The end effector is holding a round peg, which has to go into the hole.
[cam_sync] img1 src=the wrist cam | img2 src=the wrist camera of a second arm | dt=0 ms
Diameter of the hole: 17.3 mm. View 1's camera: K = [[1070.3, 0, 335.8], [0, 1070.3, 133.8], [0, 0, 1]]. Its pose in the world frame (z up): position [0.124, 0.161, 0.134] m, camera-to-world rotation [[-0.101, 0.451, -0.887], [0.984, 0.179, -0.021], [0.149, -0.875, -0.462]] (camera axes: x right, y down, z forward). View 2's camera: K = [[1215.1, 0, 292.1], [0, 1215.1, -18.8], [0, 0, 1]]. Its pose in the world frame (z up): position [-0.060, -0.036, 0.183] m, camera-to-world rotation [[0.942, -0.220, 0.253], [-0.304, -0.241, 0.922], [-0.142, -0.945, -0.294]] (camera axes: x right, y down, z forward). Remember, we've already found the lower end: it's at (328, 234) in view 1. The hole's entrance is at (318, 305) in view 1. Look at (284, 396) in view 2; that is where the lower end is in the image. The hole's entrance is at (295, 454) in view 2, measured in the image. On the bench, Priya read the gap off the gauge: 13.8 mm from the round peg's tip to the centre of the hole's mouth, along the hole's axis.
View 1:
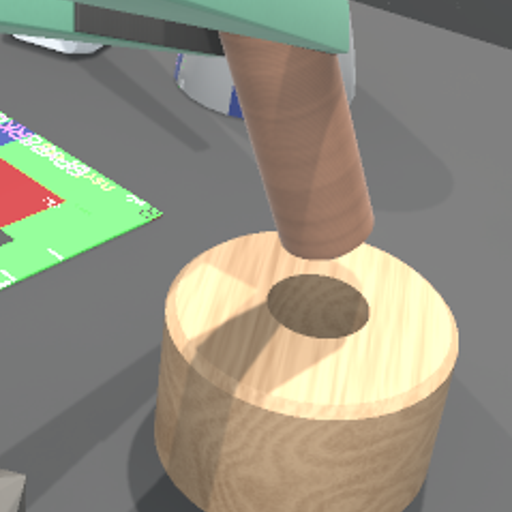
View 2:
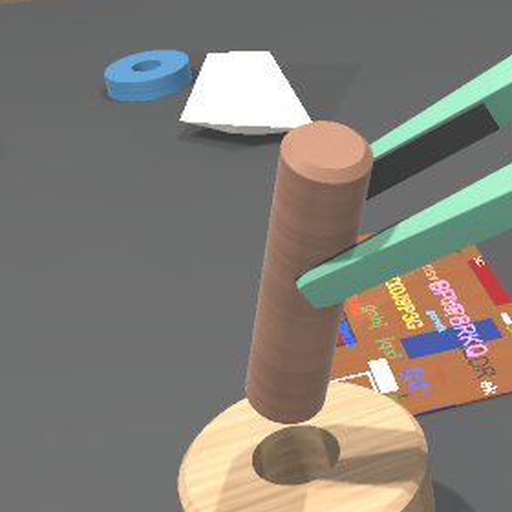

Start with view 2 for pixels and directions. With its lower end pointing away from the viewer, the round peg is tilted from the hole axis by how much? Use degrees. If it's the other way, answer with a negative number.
+17
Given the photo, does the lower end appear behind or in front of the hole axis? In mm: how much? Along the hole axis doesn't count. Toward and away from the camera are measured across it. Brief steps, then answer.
View 2: lower end at (284, 396), hole at (295, 454)
View 1: lower end at (328, 234), hole at (318, 305)
Let g be the gap along the axis, d the offset away from view 2's camera, and s the offset to the right in view 2
s ≈ -0.2 mm
In view 2 it looks 10.6 mm out along the axis: 0.79 g + 0.62 d = 10.6
In view 1 it looks -0.4 mm across the axis (right is positive): 0.98 d - 0.21 s = -0.4
Solving: g = 13.8 mm, d = -0.5 mm
So: 0.5 mm in front
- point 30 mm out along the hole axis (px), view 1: (346, 147)
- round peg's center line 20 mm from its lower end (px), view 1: (302, 134)
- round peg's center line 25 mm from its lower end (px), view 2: (300, 303)
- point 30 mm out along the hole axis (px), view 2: (273, 320)
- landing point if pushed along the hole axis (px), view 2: (295, 456)
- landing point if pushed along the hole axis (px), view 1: (316, 303)
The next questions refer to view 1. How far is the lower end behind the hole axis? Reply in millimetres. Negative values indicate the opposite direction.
+0.3
